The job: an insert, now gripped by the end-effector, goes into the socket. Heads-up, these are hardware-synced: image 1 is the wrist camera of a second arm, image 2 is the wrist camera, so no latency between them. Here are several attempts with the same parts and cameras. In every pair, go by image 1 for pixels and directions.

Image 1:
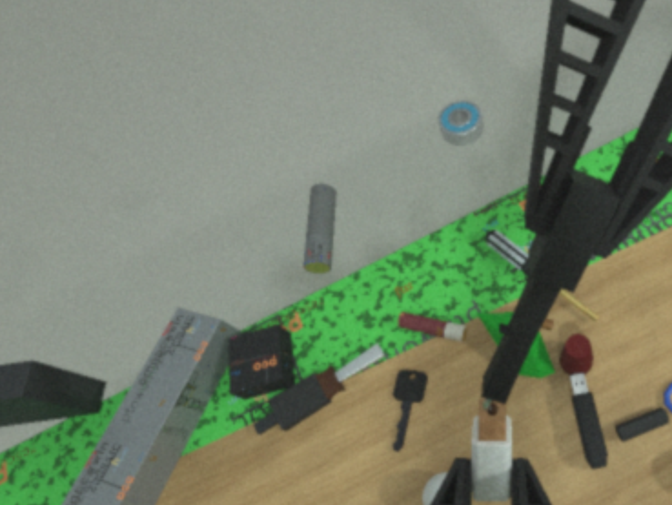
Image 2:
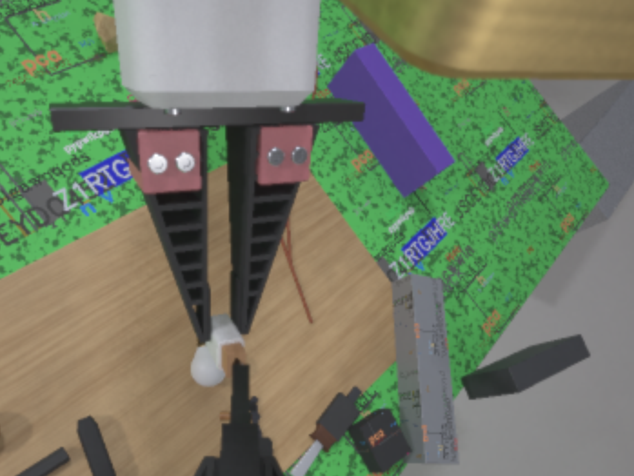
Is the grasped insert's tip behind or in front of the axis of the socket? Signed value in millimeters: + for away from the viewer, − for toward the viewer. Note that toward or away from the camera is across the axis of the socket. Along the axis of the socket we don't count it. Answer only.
+0.8
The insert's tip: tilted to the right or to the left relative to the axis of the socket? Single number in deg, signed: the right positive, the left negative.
-20.1

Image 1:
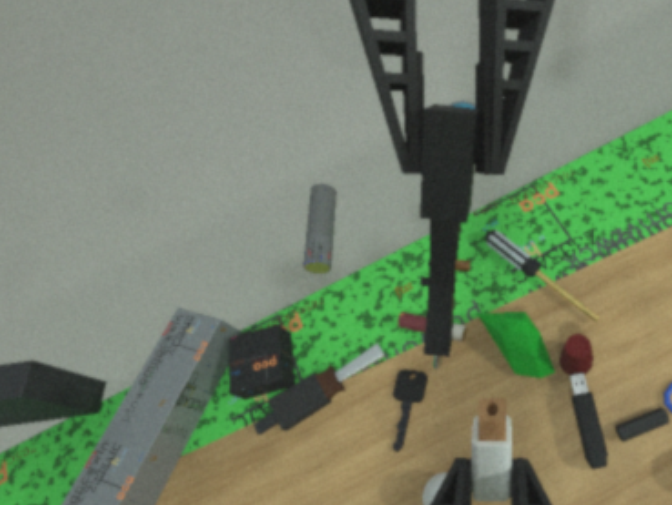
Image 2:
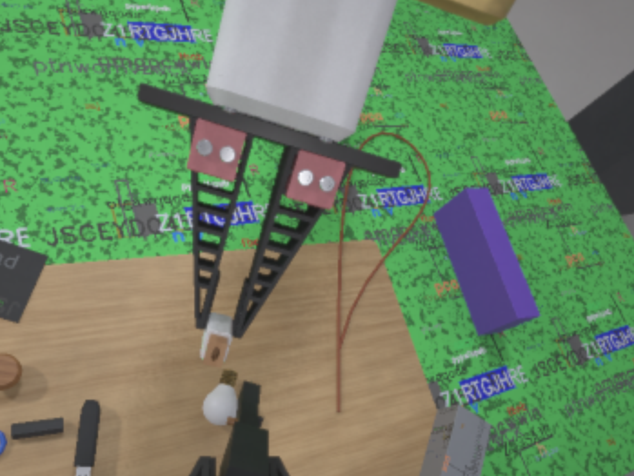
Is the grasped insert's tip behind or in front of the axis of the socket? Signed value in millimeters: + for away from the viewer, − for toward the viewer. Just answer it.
+5.3
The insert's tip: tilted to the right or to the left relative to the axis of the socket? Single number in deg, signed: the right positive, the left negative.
-5.0

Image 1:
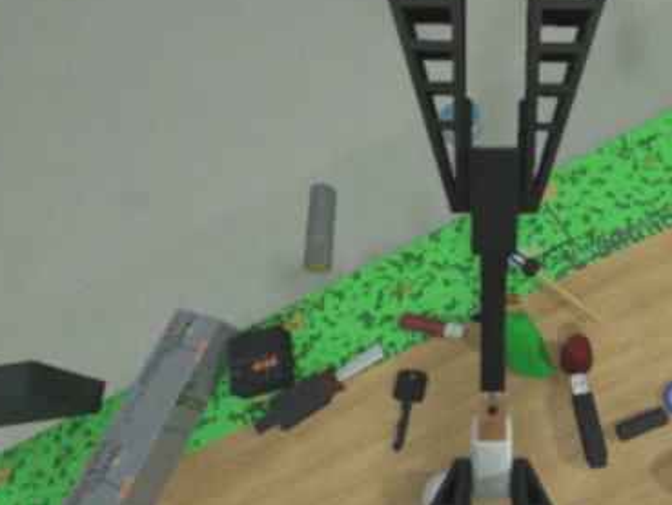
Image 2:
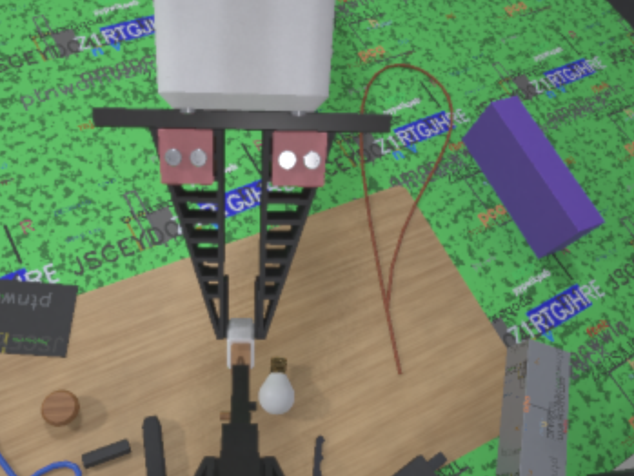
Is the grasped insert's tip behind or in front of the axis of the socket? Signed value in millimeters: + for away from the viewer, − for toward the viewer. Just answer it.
0.0
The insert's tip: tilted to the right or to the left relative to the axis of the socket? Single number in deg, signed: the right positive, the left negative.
0.0

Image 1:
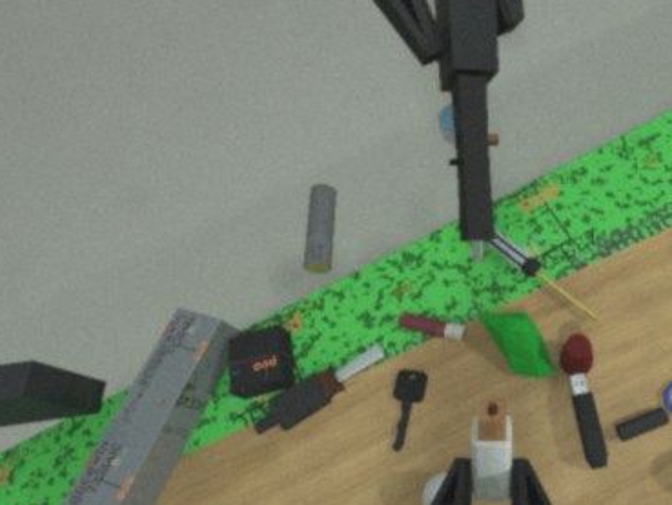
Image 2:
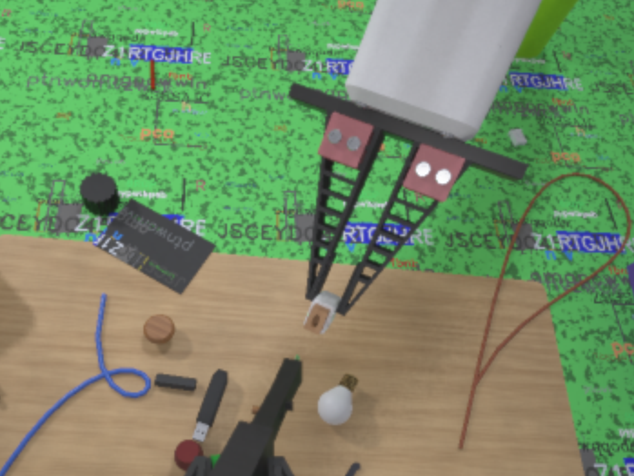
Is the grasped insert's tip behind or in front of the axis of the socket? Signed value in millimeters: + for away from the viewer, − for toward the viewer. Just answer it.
+0.8
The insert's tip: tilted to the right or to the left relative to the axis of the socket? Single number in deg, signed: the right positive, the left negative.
+3.5
